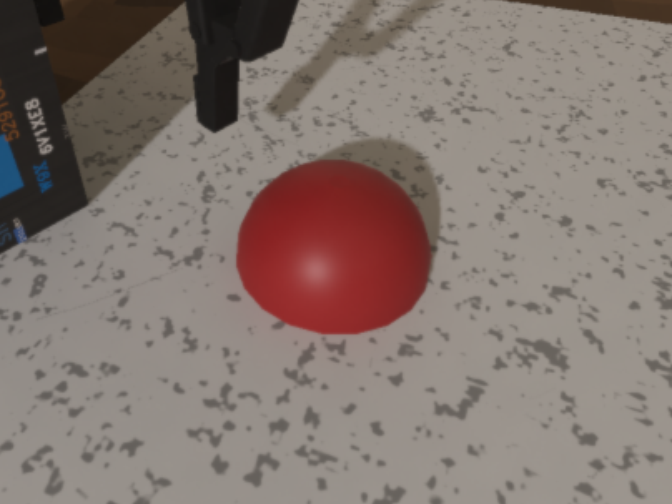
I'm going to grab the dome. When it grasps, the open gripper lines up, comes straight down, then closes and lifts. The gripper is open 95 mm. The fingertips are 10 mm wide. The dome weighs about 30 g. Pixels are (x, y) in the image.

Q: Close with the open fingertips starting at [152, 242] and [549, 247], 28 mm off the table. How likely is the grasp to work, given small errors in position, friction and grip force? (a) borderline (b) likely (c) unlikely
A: c
